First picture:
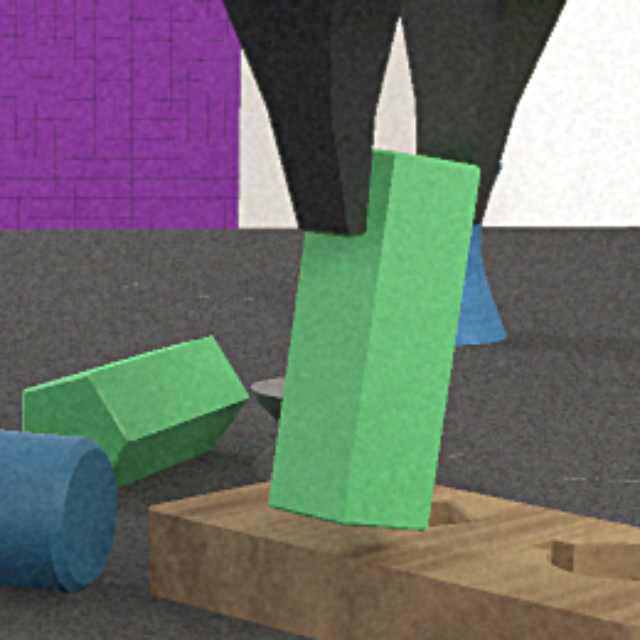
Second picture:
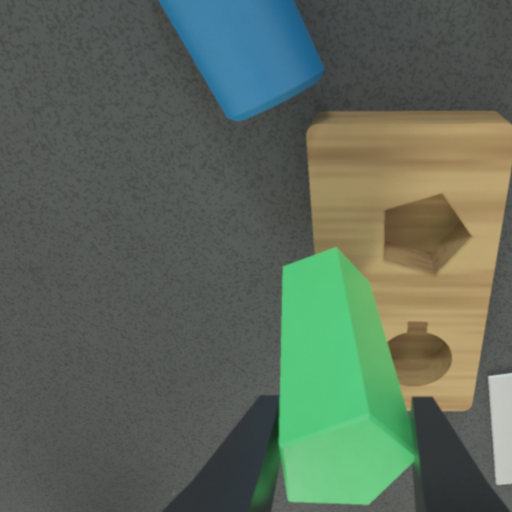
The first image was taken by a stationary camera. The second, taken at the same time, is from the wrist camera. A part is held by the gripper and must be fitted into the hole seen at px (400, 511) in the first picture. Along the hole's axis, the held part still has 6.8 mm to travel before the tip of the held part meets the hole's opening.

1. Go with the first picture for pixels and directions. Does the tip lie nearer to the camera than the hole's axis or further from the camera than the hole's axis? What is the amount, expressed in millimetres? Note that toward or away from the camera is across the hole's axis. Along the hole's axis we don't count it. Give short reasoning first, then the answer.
The first picture: tip at [349, 517], hole at [400, 511]
The second picture: tip at [323, 285], hole at [423, 237]
Let g be the gap along the axis, d the offset away from the first picture's camera, and s the offset to the right in the first picture
s ≈ -10.2 mm
In the first picture it looks -1.4 mm out along the axis: 0.97 g + 0.22 d = -1.4
In the second picture it looks -37.0 mm across the axis (right is positive): 0.9 d + 0.43 s = -37.0
Solving: g = 6.8 mm, d = -36.2 mm
Answer: 36.2 mm nearer
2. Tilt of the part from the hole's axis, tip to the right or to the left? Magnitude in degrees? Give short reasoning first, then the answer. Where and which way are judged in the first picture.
Tip at [349, 517]
50 mm back along its center line: [386, 255]
If it were straight, that would be at [356, 254]
The difference has a component of 30.0 px to the right
At about 5.36 px/mm, that's 30.0 / 5.36 = 5.6 mm
Its back end leans asin(5.6 / 50) = 6° that way, so its tip points to the left
Answer: 6° left
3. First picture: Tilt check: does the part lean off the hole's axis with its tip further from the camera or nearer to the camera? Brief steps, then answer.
If it were straight, the part would be seen about 77° from end-on
It's seen about 84° from end-on
Its back end leans 84 - 77 = 7° further from the camera, so its tip points nearer to the camera
Answer: Nearer
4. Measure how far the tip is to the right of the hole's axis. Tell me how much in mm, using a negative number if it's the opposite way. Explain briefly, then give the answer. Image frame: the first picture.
Tip at [349, 517], hole at [400, 511]
Gap along the axis ≈ 6.8 mm
Pushed straight in, it lands at [348, 552]
Its miss has a component of 51.0 px to the left
Scale that way ≈ 5.01 px/mm
Offset = 51.0 / 5.01 = 10.2 mm
Answer: -10.2
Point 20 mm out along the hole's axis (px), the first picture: [403, 416]
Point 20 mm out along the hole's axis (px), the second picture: [430, 267]
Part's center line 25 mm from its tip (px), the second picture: [329, 332]
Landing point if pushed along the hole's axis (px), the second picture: [325, 275]
